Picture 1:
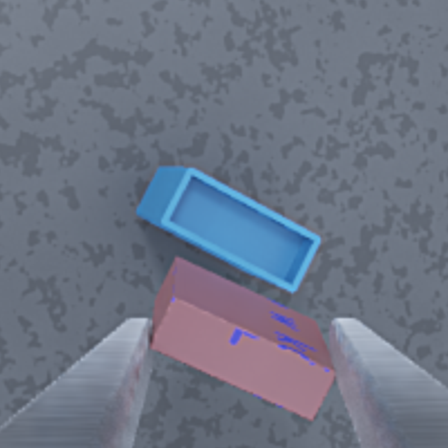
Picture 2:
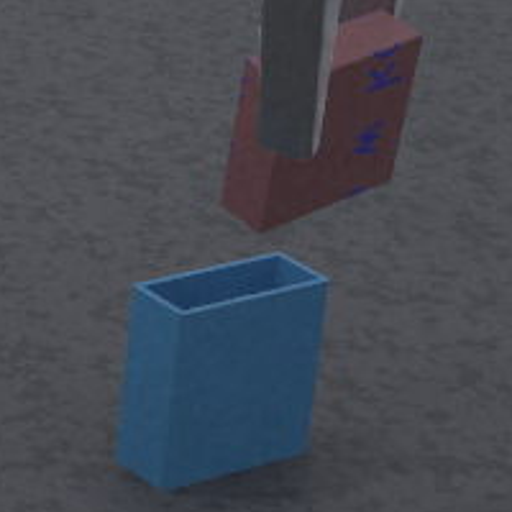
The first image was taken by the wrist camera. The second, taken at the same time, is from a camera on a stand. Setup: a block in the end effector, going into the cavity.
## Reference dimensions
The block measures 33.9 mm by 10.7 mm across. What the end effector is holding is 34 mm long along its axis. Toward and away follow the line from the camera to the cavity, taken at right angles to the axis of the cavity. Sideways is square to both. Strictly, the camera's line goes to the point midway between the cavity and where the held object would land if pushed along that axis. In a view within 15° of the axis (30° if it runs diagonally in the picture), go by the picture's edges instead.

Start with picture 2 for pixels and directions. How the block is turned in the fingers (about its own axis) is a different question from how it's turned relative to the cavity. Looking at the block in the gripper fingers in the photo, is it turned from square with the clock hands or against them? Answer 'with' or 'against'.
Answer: with
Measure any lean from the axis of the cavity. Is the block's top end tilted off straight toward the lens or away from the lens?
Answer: Toward the lens, 14 degrees.
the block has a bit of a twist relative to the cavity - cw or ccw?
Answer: ccw
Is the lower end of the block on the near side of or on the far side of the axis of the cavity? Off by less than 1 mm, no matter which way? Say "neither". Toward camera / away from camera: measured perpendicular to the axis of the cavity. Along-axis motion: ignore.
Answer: Near side
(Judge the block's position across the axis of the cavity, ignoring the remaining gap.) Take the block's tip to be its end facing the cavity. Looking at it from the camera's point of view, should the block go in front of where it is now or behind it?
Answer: behind
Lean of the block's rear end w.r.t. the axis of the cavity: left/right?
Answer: Right
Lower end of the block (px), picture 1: [235, 309]
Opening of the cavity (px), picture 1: [242, 230]
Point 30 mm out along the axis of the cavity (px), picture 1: [279, 241]
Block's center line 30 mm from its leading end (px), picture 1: [243, 353]
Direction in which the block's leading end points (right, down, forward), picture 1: [-0.04, -0.17, 0.99]
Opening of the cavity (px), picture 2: [231, 282]
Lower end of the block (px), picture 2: [305, 193]
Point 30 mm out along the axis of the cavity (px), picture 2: [248, 144]
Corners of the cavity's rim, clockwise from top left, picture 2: [142, 286], [278, 255], [320, 278], [182, 310]
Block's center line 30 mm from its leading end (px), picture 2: [332, 63]
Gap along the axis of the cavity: 0.0263 m
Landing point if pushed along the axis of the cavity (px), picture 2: [289, 317]
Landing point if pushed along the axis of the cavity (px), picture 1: [208, 293]
